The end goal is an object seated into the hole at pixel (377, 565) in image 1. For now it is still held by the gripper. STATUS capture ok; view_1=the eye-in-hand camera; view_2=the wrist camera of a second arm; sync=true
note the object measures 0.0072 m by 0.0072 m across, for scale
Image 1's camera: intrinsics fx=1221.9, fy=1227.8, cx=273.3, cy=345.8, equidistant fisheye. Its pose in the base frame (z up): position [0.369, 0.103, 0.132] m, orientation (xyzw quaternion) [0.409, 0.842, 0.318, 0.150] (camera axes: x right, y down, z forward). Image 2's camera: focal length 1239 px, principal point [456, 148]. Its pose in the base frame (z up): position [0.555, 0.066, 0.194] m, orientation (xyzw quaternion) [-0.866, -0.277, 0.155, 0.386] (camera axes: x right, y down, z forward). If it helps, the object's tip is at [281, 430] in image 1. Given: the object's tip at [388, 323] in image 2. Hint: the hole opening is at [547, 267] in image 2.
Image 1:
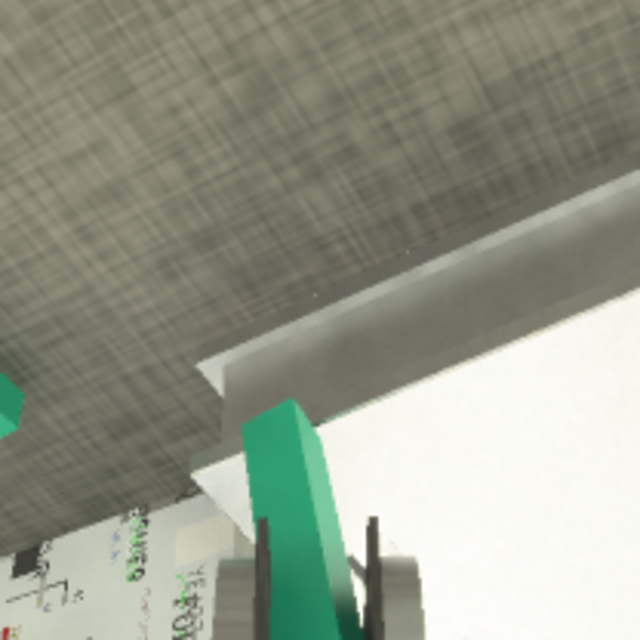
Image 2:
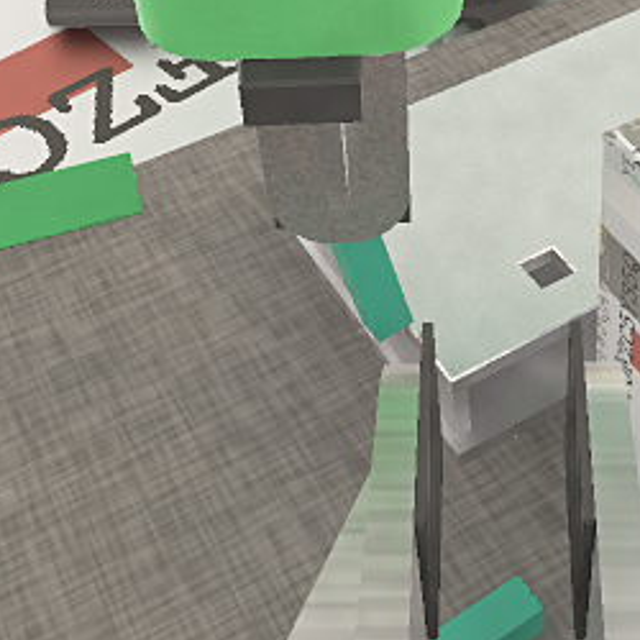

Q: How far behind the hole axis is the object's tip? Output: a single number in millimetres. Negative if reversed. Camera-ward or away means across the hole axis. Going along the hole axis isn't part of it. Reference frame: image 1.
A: -30
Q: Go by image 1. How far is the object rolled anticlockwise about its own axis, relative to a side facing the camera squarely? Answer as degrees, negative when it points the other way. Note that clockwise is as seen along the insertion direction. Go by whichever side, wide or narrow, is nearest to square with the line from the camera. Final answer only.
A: 21
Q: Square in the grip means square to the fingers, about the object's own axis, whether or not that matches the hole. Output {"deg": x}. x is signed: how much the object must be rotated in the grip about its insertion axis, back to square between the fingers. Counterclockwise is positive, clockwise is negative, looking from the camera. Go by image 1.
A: {"deg": -28}
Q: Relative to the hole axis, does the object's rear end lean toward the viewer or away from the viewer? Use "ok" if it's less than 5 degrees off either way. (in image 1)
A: Toward
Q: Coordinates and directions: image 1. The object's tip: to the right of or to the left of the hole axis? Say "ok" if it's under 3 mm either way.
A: Left
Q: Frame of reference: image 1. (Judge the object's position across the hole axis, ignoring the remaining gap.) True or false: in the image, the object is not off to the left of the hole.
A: False
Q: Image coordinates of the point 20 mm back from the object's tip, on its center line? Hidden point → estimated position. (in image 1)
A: [299, 534]
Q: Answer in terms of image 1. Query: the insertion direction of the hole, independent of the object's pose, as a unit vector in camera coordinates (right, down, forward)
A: [-0.01, -0.66, 0.75]
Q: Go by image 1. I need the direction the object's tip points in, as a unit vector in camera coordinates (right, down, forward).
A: [-0.09, -0.50, 0.86]
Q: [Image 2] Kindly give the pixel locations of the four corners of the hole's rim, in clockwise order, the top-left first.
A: [519, 263], [552, 247], [575, 270], [542, 287]
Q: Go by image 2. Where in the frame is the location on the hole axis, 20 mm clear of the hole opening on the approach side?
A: [546, 188]
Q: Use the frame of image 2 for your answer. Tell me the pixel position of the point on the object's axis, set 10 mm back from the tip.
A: [372, 282]
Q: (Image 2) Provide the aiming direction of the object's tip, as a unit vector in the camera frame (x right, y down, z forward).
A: [0.24, 0.78, 0.57]
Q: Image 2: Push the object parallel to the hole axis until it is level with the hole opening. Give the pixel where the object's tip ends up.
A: [389, 331]
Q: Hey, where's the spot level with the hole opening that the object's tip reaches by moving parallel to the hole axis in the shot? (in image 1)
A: [280, 416]
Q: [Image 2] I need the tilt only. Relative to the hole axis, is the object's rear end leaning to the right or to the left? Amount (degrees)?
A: 11 degrees left
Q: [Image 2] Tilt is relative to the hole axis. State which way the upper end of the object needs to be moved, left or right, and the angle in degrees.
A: Right, 11 degrees
